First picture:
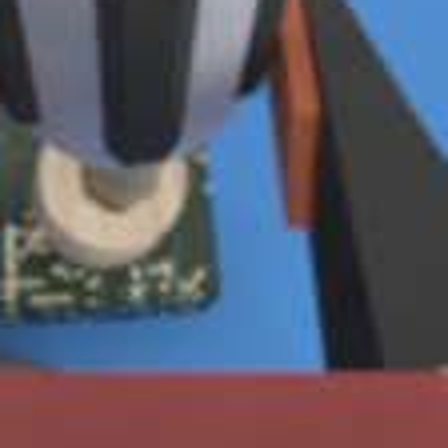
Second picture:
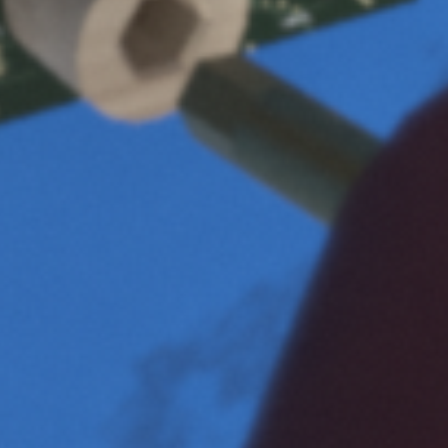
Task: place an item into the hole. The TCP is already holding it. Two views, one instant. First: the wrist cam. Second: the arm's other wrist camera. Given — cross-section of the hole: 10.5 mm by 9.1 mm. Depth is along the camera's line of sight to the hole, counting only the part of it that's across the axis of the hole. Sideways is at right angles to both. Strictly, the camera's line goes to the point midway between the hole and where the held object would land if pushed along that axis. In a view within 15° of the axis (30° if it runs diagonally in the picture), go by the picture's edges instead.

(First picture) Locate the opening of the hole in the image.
[113, 176]
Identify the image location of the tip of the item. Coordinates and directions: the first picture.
[126, 174]
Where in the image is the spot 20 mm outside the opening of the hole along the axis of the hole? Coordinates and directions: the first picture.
[133, 139]
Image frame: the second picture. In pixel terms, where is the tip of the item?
[211, 93]
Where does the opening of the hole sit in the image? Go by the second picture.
[165, 32]
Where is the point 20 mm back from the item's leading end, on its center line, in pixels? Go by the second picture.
[341, 174]
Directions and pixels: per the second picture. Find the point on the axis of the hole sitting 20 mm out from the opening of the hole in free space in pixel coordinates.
[287, 132]
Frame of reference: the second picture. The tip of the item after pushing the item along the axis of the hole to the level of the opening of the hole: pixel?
[146, 38]
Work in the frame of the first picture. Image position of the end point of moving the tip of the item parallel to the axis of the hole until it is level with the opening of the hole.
[115, 192]
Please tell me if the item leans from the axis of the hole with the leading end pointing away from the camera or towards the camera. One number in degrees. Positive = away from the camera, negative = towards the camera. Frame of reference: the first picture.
5.0
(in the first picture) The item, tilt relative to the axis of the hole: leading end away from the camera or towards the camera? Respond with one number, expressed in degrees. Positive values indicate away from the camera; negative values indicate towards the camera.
5.0
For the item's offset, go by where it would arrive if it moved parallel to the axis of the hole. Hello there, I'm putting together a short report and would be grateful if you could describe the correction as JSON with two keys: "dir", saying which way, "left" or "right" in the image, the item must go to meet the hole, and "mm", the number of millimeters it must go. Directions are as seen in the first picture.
{"dir": "left", "mm": 1.4}
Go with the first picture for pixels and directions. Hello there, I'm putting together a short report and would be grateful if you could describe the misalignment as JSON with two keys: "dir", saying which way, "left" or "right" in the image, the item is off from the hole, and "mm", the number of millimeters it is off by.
{"dir": "right", "mm": 1.4}
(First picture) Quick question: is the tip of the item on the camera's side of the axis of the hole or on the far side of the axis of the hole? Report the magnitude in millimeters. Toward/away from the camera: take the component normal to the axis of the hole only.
Camera's side, 1.9 mm
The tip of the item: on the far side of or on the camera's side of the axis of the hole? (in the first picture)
Camera's side
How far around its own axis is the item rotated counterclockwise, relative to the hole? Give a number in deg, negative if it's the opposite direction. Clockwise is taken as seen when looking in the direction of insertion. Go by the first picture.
-4.9
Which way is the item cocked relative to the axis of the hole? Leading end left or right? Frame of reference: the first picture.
Right
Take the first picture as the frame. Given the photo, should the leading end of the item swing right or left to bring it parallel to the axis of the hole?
Left
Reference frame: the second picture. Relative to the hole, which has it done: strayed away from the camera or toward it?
toward
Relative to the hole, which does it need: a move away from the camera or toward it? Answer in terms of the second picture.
away
